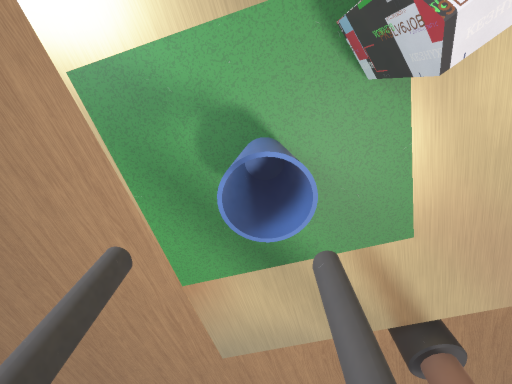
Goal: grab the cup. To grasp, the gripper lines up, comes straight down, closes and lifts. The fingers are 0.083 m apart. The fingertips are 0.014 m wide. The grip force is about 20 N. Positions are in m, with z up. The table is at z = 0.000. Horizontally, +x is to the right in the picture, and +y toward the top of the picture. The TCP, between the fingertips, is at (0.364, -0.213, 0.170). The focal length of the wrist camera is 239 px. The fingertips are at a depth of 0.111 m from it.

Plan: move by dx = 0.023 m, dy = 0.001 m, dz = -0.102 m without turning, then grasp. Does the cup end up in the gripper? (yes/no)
yes

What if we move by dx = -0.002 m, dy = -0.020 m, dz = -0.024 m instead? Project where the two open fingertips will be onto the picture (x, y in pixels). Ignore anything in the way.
(156, 257) and (296, 259)

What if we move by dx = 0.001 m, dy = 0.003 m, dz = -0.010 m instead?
(143, 238) and (309, 241)
